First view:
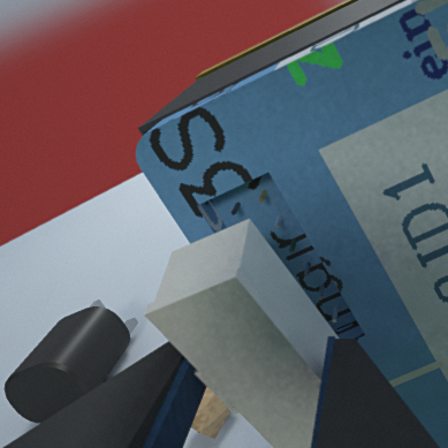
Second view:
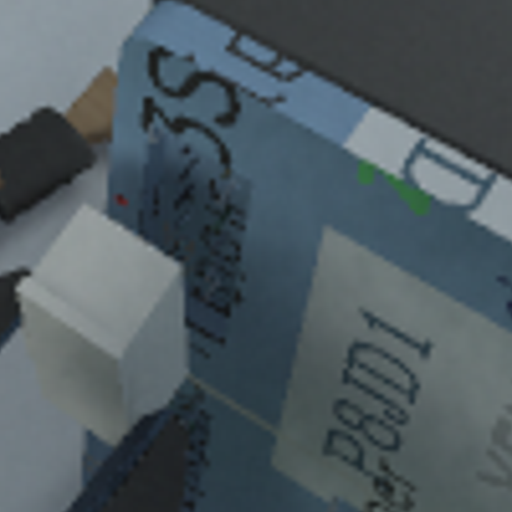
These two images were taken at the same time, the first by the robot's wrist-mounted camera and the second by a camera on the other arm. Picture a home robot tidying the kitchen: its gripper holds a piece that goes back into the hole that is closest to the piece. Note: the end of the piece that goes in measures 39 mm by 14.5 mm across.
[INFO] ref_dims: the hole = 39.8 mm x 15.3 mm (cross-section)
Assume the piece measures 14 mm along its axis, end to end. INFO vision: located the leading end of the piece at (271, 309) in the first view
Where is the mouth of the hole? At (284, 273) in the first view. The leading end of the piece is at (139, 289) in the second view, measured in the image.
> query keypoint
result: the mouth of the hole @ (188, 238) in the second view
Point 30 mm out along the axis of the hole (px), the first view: (253, 387)
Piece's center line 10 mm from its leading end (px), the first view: (265, 356)
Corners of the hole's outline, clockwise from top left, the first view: (196, 205), (268, 171), (365, 335), (298, 363)
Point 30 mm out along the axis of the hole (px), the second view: (61, 412)
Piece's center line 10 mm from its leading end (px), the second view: (95, 353)
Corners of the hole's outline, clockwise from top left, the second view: (149, 122), (253, 182), (224, 346), (130, 288)
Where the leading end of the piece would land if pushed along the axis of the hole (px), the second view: (179, 235)
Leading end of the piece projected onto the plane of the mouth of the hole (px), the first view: (279, 278)

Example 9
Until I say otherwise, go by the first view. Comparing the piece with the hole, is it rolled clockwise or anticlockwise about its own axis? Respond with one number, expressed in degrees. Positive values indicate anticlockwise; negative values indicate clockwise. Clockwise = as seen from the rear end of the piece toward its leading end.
-1

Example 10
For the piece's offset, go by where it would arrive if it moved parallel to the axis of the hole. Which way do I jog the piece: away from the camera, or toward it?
toward

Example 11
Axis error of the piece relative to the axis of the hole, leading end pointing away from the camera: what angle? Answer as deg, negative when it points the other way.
-10

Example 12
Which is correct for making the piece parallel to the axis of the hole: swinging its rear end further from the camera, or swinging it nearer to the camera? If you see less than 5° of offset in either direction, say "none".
Nearer

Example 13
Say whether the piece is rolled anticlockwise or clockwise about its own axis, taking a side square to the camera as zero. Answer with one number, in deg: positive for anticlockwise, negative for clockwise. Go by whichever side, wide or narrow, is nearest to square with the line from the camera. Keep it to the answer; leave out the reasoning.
35

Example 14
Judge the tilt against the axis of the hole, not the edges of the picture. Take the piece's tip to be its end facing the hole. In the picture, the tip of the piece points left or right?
left

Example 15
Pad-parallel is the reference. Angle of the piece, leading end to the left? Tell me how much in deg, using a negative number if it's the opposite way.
5

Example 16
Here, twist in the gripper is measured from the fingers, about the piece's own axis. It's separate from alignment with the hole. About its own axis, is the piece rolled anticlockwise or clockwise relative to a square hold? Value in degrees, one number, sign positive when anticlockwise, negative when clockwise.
24

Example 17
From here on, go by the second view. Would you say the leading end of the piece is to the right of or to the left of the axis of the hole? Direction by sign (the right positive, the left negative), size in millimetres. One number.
-1.1

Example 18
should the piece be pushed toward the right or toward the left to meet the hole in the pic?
toward the right
